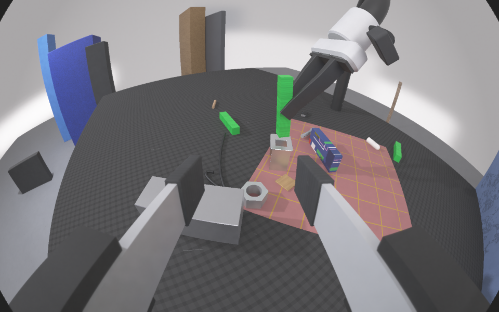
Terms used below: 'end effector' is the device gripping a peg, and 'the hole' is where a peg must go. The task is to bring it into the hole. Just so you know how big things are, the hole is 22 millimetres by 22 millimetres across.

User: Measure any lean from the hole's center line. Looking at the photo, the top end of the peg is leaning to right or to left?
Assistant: left

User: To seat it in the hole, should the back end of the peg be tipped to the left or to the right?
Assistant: right

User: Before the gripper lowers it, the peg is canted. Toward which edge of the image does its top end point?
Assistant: Left
